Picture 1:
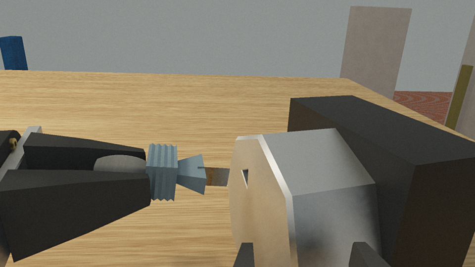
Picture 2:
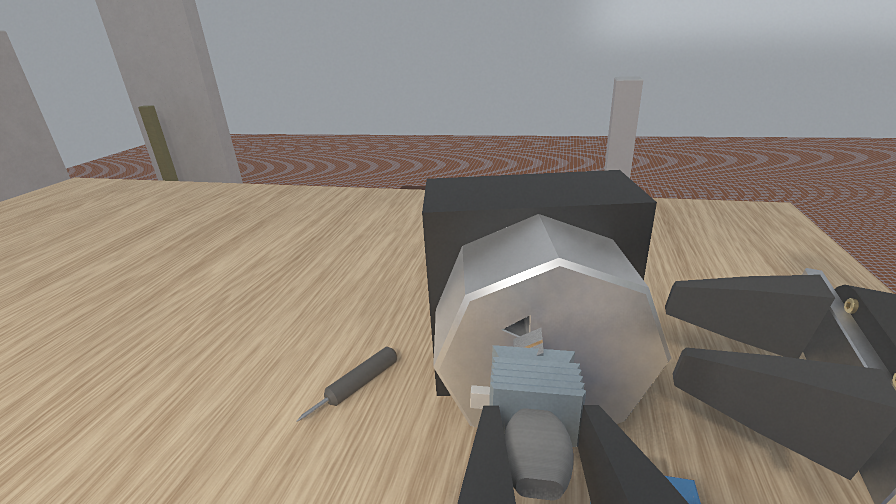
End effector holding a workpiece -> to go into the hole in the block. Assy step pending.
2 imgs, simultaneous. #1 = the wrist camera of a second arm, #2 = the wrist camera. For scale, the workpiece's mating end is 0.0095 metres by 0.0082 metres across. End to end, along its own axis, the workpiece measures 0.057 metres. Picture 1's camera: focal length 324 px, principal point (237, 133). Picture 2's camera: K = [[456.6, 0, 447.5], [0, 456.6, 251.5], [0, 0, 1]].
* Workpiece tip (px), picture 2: (531, 339)
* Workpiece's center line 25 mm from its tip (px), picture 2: (534, 389)
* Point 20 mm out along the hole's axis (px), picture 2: (530, 369)
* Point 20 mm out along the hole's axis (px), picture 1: (204, 181)
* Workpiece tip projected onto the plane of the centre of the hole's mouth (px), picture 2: (526, 321)
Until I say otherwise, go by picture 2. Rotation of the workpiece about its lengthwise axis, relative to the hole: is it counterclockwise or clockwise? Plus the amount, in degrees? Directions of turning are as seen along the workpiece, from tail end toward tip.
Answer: Clockwise, 2°
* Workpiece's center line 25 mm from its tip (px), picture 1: (172, 171)
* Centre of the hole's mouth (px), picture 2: (520, 329)
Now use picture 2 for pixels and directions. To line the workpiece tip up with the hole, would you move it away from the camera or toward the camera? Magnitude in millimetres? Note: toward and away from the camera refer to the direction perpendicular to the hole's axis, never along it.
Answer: Away, 2.4 mm
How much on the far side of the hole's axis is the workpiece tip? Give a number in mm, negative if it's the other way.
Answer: -2.4
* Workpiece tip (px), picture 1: (227, 174)
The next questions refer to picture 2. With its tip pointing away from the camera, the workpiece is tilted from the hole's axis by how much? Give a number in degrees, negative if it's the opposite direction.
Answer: 9
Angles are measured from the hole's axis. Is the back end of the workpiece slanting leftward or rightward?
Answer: It slants leftward.
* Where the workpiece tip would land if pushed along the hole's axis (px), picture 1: (247, 172)
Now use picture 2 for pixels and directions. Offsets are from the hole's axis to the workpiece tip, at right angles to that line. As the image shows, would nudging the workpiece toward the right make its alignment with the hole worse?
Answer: Yes
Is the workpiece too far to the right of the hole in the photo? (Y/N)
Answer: Y
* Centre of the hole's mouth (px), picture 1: (245, 175)
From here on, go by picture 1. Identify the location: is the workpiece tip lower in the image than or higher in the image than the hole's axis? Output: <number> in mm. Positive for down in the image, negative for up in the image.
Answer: -1.6
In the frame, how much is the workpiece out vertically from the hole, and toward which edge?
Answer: 1.6 mm, toward the top edge
